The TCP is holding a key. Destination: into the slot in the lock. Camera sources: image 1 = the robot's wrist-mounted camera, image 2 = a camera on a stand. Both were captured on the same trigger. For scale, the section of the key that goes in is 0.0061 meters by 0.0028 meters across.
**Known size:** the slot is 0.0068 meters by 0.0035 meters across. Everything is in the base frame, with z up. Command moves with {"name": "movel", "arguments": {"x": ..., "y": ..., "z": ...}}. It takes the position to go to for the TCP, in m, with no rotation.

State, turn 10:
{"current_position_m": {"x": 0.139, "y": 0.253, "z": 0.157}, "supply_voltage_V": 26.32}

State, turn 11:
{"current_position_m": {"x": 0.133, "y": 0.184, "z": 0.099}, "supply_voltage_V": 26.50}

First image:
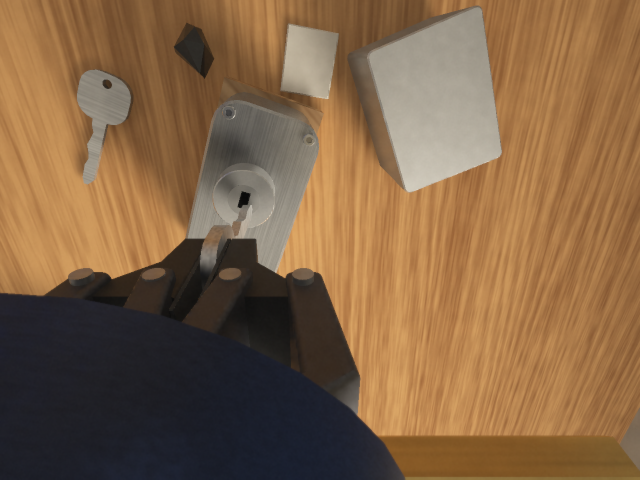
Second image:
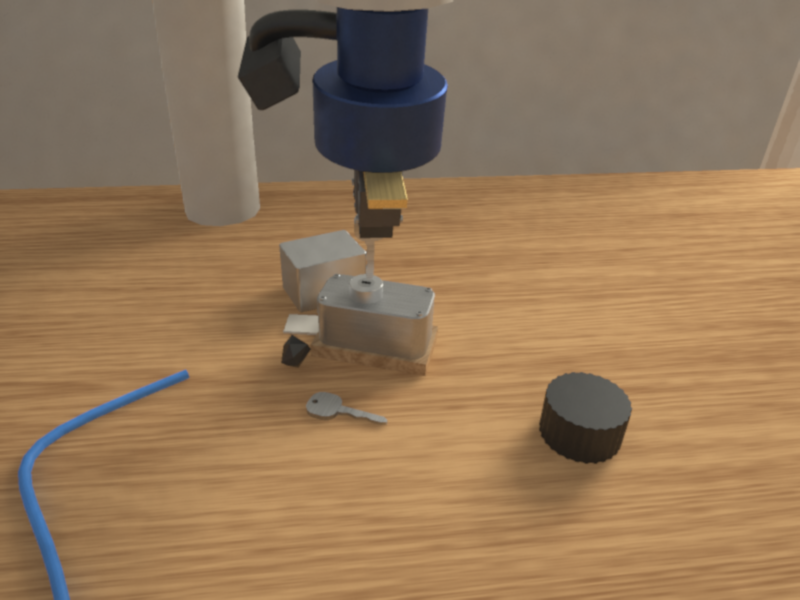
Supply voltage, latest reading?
26.50 V
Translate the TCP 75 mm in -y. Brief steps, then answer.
Now at {"x": 0.133, "y": 0.184, "z": 0.099}
Move by {"x": 0.000, "y": -0.075, "z": 0.000}
x: 0.133 + 0.000 = 0.133
y: 0.184 - 0.075 = 0.109
z: 0.099 + 0.000 = 0.099
Answer: {"name": "movel", "arguments": {"x": 0.133, "y": 0.109, "z": 0.099}}
